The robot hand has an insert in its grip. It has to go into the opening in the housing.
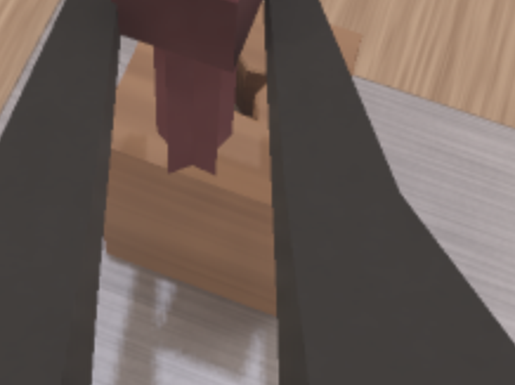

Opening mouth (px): (232, 86)
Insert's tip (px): (193, 146)
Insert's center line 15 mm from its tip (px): (194, 80)
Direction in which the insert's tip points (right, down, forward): [-0.04, 0.61, 0.79]
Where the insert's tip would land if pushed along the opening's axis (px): (192, 186)
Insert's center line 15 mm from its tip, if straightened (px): (195, 80)
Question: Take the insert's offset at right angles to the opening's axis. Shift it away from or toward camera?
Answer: Away
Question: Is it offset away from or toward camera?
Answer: Toward
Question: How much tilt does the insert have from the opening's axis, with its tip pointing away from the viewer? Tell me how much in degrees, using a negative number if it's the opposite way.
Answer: 0
